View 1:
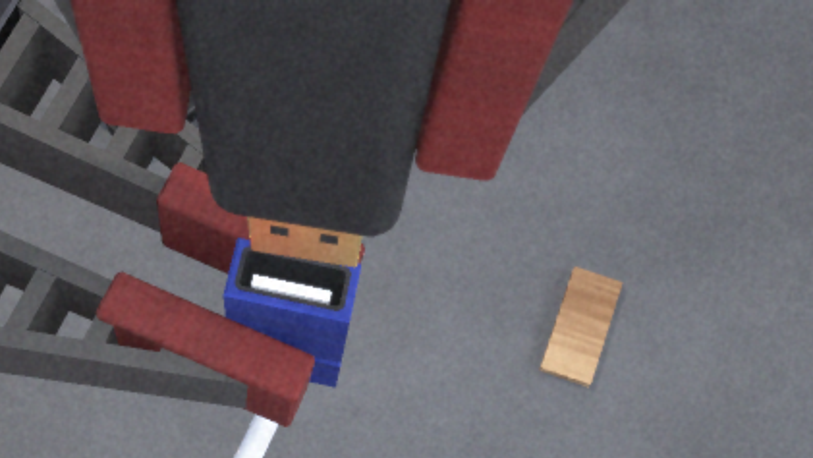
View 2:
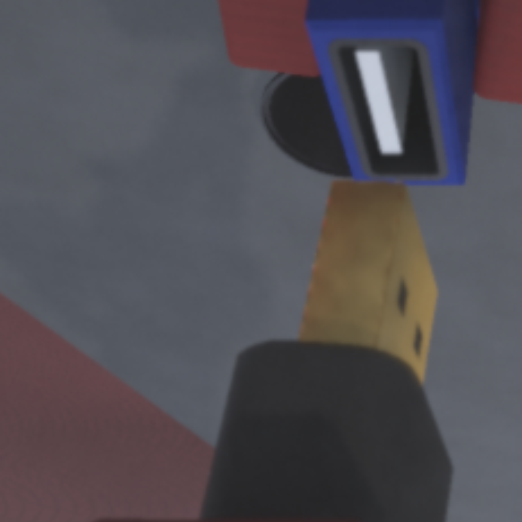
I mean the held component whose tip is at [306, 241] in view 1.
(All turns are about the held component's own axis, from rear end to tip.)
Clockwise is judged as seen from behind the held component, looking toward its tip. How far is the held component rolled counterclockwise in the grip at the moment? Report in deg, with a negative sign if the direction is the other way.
-3

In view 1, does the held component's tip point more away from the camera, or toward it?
away

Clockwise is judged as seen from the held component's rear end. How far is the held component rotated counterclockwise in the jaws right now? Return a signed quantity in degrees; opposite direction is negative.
-3

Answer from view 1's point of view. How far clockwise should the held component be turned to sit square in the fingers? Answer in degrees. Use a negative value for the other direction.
-3
